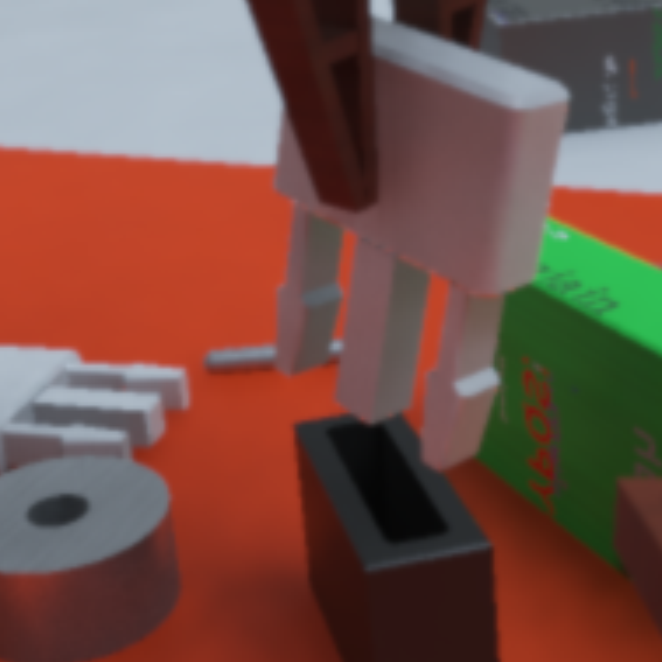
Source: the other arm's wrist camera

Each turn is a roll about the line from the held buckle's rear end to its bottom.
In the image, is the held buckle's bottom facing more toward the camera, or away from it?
Away
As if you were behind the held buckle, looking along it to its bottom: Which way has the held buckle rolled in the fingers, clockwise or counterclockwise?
Clockwise
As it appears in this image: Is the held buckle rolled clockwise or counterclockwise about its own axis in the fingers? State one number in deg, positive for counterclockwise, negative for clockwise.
-5
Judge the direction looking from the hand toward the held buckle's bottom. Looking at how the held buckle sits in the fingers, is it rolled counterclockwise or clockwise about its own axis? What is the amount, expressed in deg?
5 degrees clockwise
